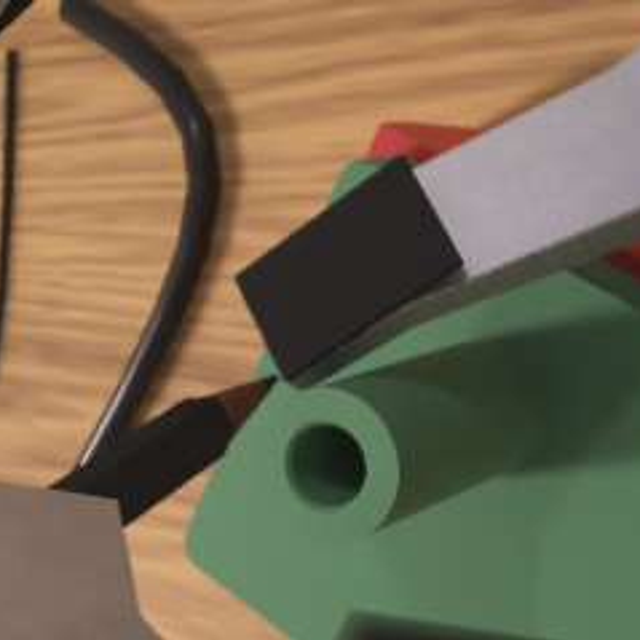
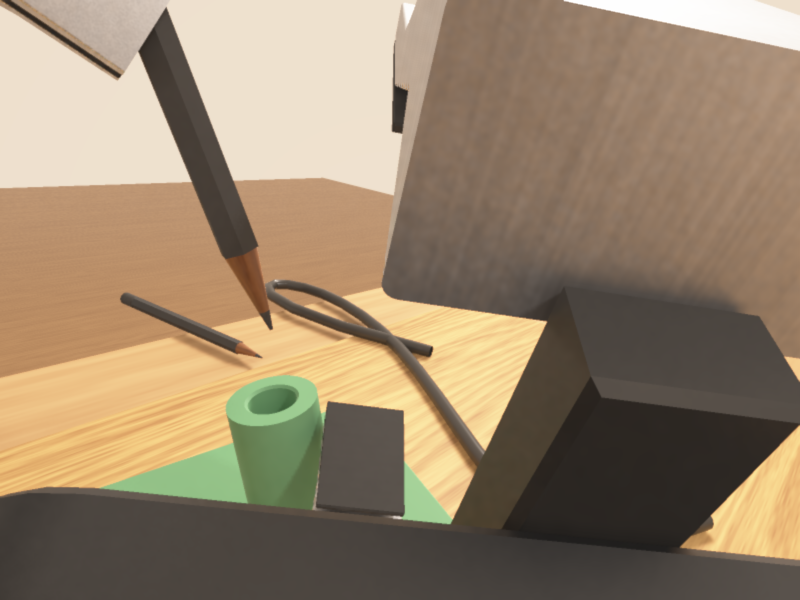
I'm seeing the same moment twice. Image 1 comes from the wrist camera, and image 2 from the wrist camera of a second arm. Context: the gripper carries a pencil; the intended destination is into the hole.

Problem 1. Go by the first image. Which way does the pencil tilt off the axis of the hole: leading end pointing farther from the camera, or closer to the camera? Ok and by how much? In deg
farther, 2°
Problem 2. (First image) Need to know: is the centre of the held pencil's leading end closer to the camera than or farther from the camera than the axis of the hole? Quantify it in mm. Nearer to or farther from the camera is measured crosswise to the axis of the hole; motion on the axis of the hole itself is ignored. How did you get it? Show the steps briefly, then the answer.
The first image: leading end at (276, 377), hole at (325, 467)
The second image: leading end at (271, 329), hole at (271, 399)
Let g be the gap along the axis, d the offset away from the first image's camera, and s the offset downward in the first image
s ≈ -12.1 mm
In the first image it looks 1.7 mm out along the axis: 0.54 g + 0.84 d + 0.05 s = 1.7
In the second image it looks 12.7 mm out along the axis: 0.86 g + 0.43 d + 0.28 s = 12.7
Solving: g = 25.5 mm, d = -13.7 mm
=> closer, 13.7 mm
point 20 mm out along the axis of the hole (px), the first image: (239, 499)
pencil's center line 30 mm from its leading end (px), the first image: (135, 474)
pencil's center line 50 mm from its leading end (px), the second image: (162, 55)
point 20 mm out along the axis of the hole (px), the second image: (255, 320)
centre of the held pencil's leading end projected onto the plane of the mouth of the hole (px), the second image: (293, 441)
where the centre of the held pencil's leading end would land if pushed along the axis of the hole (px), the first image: (390, 345)
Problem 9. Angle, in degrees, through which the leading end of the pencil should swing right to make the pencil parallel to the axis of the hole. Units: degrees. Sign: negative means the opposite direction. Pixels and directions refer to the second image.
-10
